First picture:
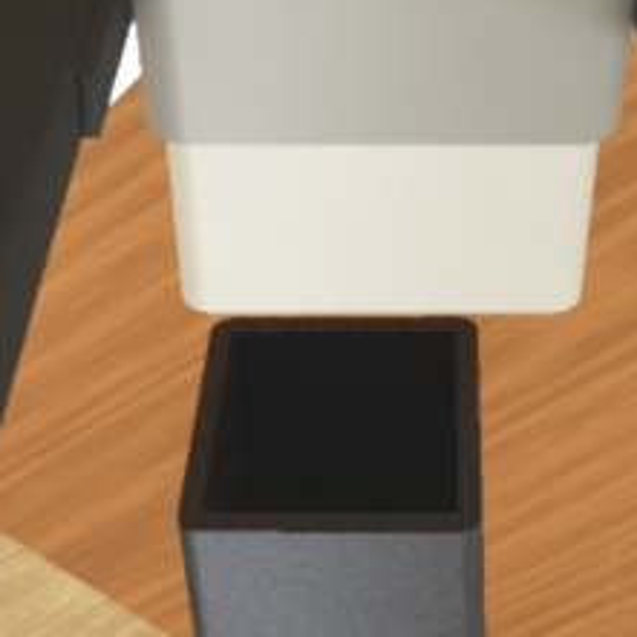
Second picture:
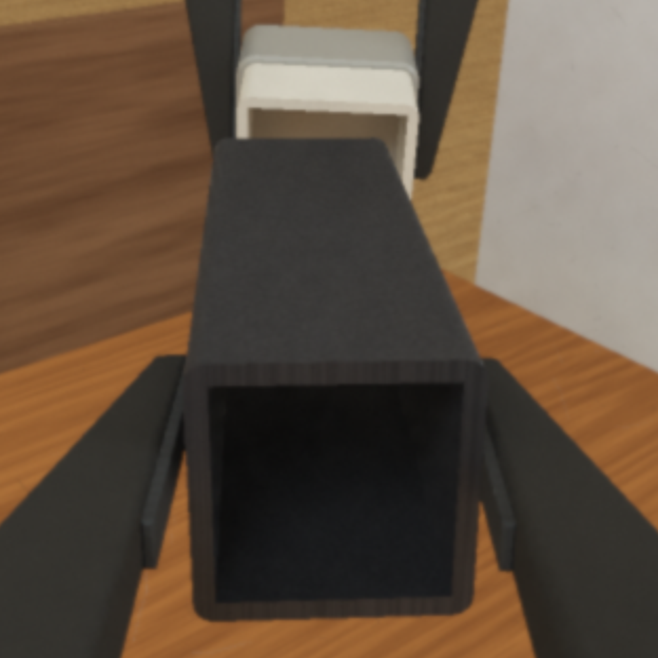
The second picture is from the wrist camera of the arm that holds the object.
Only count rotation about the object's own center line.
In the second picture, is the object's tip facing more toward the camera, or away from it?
away
